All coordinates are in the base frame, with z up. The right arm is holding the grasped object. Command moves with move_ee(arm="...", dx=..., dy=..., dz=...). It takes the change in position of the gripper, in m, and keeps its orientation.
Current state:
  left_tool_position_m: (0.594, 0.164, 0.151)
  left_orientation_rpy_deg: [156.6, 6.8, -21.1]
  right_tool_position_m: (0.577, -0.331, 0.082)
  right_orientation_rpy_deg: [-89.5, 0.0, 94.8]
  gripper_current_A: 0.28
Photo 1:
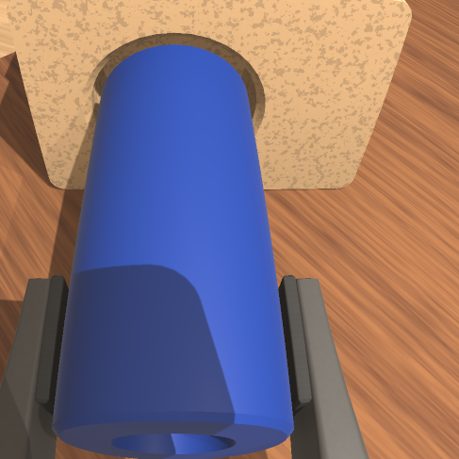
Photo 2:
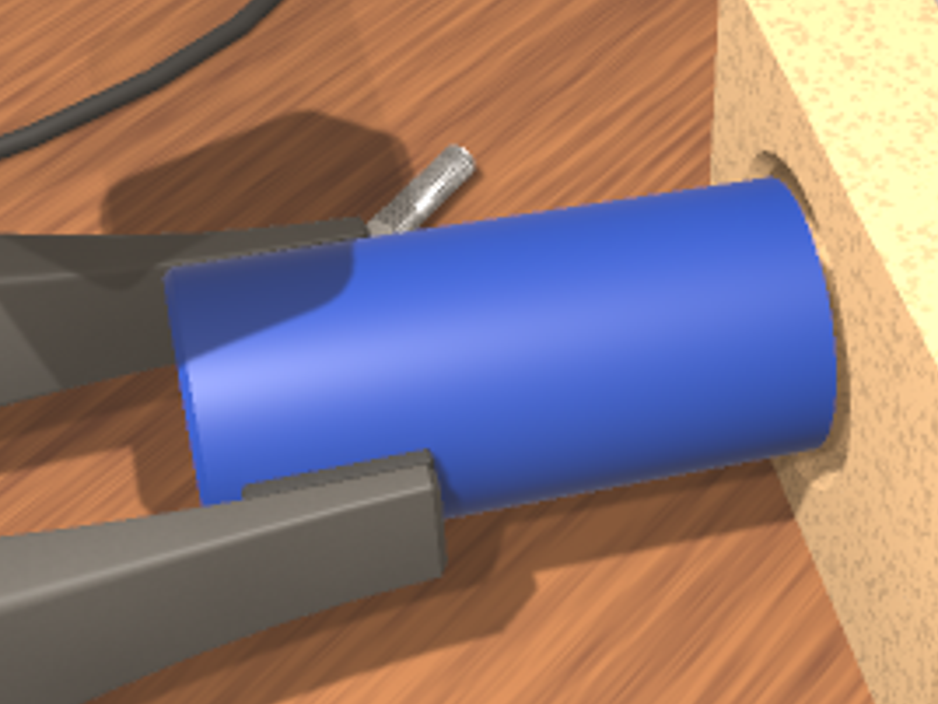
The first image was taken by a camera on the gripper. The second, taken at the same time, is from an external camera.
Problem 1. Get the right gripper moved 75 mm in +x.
move_ee(arm="right", dx=0.075, dy=0.000, dz=0.000)
